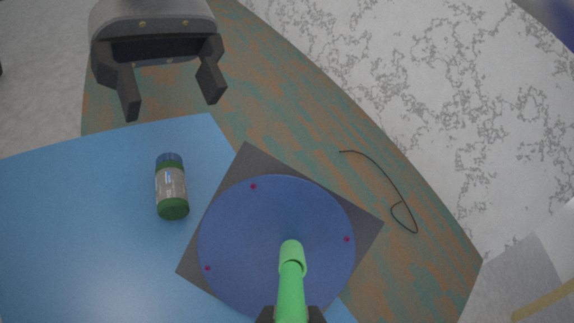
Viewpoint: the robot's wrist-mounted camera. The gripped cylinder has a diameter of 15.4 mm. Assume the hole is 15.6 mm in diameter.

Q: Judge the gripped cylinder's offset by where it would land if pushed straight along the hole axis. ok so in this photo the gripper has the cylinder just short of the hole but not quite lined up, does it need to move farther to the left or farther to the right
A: farther to the right
